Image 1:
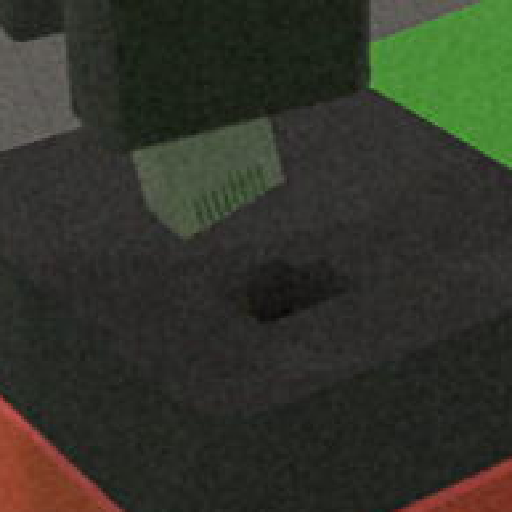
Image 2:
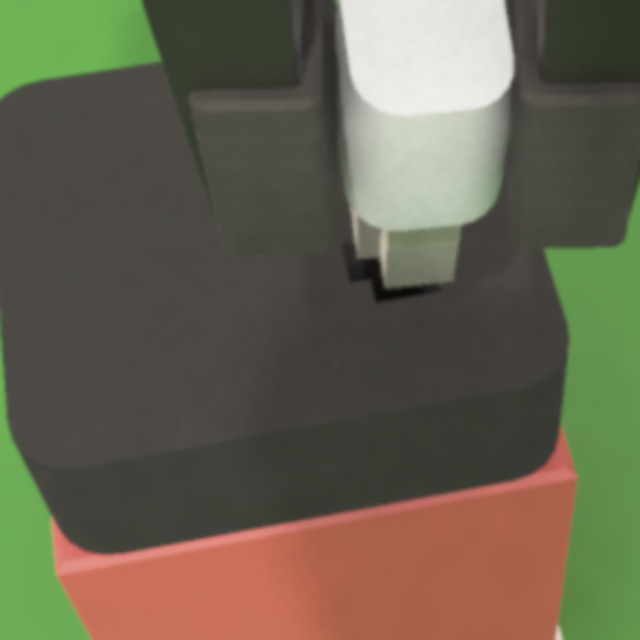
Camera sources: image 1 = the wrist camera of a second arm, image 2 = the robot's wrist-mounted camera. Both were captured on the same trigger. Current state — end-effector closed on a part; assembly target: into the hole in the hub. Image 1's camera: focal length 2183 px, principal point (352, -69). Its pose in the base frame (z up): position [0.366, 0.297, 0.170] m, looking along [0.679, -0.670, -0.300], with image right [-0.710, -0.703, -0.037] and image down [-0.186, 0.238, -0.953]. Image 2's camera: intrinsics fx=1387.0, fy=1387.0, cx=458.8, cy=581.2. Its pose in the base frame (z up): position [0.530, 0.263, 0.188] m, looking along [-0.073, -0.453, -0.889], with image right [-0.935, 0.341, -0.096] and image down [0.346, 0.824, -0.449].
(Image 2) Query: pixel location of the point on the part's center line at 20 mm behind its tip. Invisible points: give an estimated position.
(419, 120)
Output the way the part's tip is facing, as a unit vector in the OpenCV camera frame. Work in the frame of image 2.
[-0.07, 0.21, 0.97]
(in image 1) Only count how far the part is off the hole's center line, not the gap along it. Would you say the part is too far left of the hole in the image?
Yes
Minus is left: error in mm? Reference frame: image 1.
-7 mm
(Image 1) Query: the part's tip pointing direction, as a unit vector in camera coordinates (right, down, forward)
[0.19, 0.83, 0.53]
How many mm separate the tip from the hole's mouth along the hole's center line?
14 mm
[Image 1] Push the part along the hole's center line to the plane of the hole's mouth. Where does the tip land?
(217, 319)
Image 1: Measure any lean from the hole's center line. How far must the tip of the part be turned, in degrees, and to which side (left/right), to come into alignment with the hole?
13 degrees, left
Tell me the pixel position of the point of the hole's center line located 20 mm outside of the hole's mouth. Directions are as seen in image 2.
(389, 113)
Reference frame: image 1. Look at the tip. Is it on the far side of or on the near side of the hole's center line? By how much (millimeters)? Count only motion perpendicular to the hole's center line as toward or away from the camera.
5 mm to the near side
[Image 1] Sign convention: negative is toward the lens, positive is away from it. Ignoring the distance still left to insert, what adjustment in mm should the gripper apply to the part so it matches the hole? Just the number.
5
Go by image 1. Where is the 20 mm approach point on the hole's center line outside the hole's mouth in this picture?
(294, 111)
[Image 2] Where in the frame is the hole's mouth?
(397, 254)
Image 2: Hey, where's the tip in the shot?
(410, 230)
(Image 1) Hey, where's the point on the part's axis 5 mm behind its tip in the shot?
(205, 156)
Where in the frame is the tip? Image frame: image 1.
(216, 196)
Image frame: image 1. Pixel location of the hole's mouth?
(291, 290)
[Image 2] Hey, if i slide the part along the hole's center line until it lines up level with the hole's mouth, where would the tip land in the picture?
(415, 319)
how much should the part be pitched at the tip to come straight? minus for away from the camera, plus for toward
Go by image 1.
+10°
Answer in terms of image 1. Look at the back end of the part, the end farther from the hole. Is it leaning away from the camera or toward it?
Toward it
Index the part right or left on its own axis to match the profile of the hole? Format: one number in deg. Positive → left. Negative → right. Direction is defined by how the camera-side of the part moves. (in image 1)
-4
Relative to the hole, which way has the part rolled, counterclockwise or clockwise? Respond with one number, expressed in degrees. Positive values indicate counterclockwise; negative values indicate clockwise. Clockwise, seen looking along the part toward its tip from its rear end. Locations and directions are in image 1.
-4
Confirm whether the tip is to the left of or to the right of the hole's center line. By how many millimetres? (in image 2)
1 mm right
